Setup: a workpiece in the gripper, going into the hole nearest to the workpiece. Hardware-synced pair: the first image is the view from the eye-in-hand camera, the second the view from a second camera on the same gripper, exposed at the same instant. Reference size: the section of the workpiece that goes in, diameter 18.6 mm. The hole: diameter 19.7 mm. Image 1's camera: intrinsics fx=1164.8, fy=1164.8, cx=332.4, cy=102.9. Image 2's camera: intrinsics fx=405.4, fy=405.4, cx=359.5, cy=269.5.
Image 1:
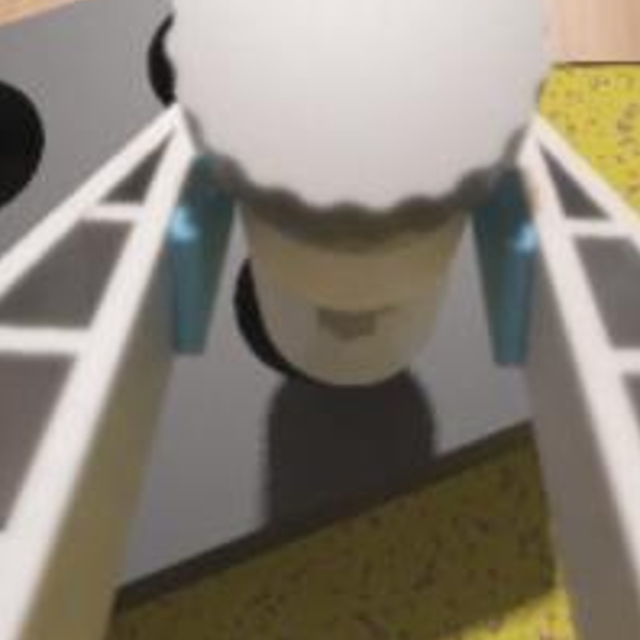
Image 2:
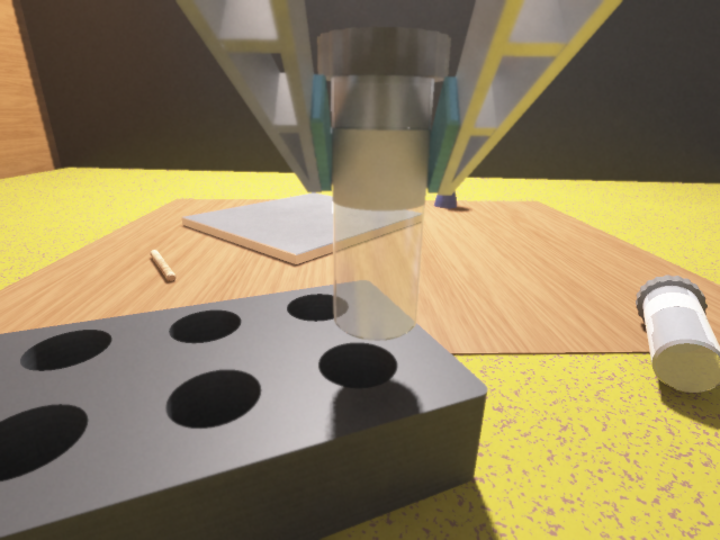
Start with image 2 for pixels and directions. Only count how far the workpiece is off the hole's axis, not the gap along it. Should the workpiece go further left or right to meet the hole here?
left

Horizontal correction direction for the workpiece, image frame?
left

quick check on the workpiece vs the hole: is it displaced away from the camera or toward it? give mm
toward the camera, 4.0 mm

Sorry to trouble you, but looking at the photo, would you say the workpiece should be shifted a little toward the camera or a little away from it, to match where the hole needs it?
away
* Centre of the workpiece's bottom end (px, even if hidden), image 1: (350, 297)
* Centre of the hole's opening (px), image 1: (317, 297)
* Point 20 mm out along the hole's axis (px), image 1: (314, 239)
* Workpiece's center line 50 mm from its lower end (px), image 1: (357, 74)
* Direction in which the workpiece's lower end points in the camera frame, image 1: [0.00, 0.44, 0.90]
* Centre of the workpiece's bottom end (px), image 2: (375, 321)
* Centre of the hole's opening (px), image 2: (357, 363)
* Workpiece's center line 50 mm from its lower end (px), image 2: (382, 77)
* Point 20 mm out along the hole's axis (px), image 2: (359, 289)
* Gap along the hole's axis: 14.1 mm
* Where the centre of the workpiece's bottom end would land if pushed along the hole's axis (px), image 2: (373, 373)
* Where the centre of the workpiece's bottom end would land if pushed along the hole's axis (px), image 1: (349, 332)

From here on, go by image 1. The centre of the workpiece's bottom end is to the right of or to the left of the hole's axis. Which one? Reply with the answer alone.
Right

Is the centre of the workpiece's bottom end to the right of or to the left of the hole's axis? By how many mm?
Right, 3.6 mm
